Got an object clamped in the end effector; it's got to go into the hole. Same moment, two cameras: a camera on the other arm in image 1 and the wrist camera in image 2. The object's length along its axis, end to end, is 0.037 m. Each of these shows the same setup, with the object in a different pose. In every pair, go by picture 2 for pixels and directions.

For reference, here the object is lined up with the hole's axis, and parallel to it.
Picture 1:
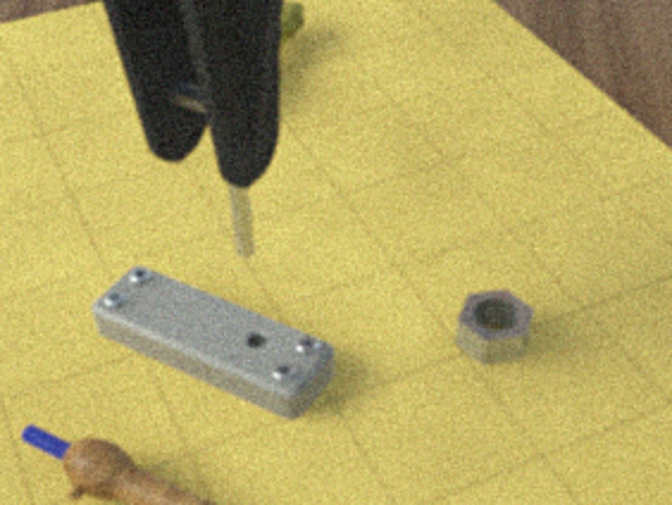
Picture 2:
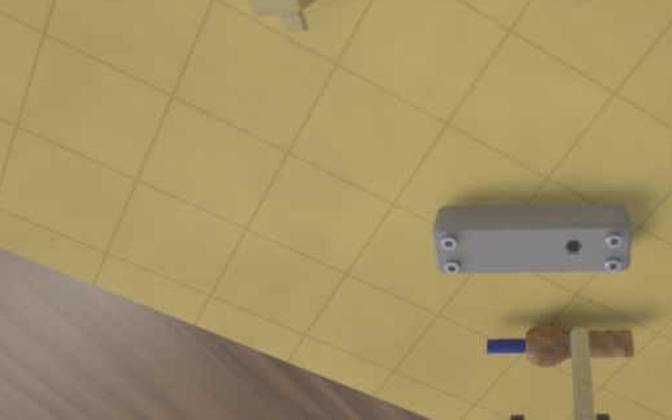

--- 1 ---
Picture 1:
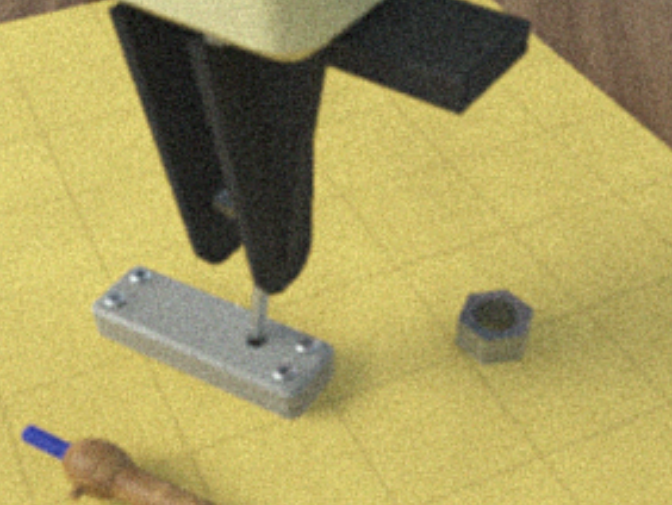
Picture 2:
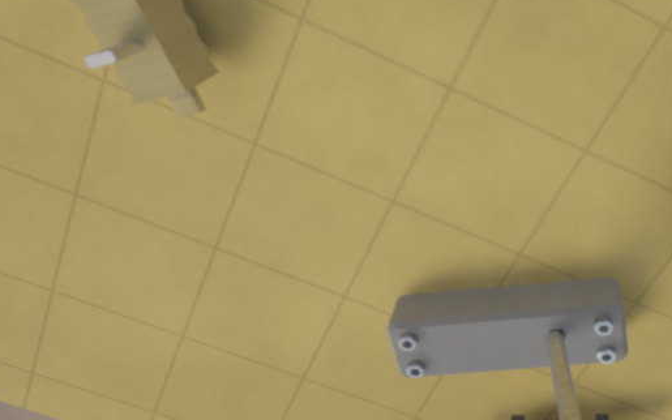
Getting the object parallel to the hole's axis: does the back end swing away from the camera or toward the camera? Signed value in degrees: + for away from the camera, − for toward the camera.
0.6

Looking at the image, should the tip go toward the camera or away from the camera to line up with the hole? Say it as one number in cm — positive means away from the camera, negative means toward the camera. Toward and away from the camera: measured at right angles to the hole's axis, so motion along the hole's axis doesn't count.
0.1

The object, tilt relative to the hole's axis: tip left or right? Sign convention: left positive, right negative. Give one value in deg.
10.3
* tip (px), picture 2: x=554, y=336
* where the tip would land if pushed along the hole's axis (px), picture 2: x=554, y=334
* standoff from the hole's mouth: 0.1 cm

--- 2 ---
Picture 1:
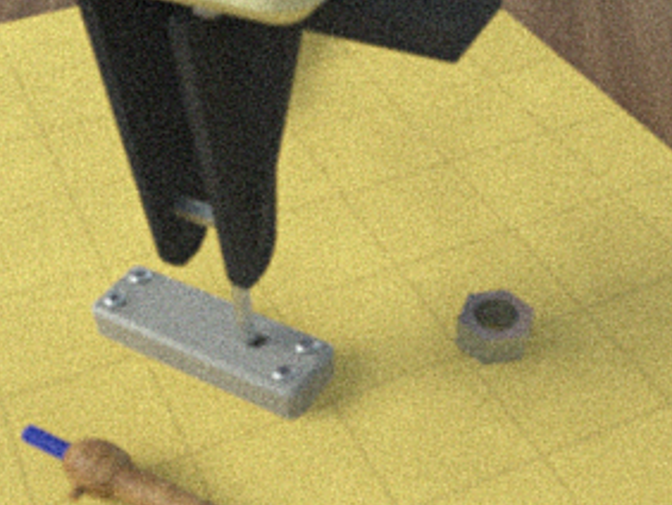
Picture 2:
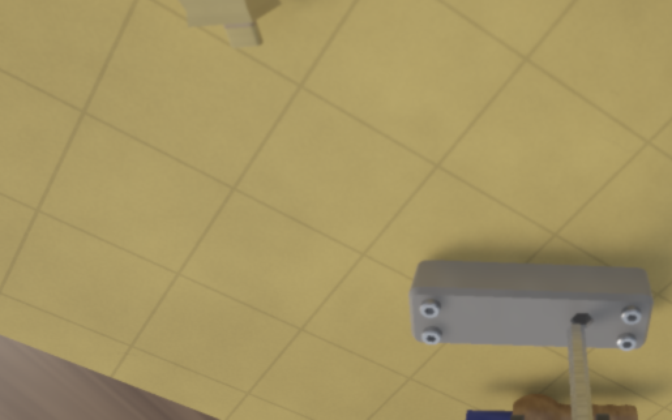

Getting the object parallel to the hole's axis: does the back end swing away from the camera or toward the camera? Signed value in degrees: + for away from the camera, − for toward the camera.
-2.9

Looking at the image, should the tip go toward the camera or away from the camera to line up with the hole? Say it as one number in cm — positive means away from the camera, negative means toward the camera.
-0.1

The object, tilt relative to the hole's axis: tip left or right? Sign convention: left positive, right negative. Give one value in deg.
0.9
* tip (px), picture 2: x=575, y=328
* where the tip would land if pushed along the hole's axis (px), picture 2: x=575, y=324
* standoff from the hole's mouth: 0.1 cm

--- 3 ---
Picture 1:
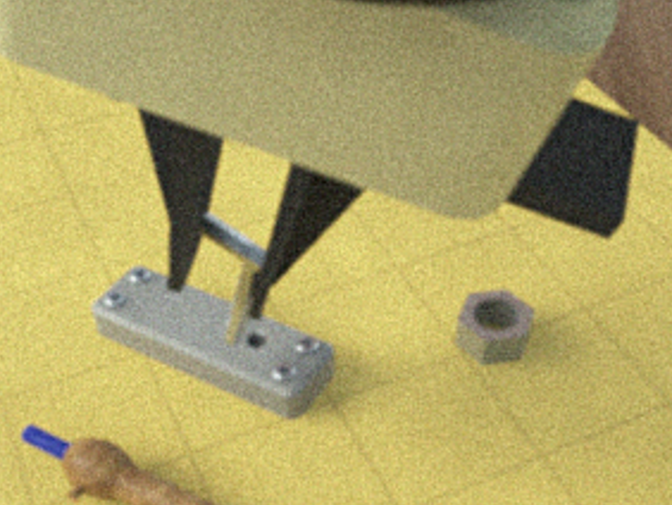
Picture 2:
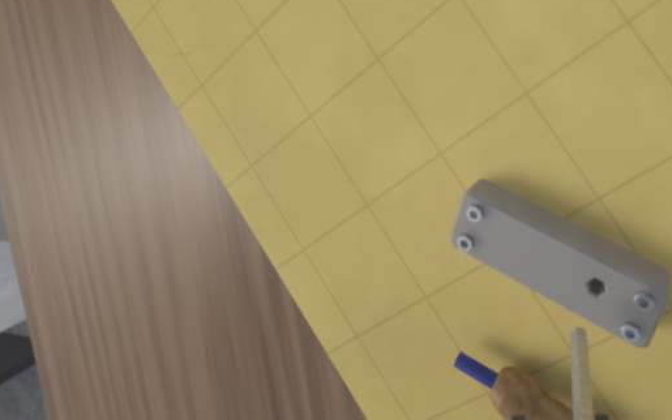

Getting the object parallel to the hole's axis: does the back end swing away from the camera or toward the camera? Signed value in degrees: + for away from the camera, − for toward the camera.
-9.1

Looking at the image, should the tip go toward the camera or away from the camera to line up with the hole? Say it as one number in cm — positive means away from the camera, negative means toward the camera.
-0.8

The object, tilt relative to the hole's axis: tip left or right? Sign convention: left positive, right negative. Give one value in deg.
20.5
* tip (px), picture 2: x=578, y=332
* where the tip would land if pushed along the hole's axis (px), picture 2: x=585, y=312
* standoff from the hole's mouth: 0.7 cm
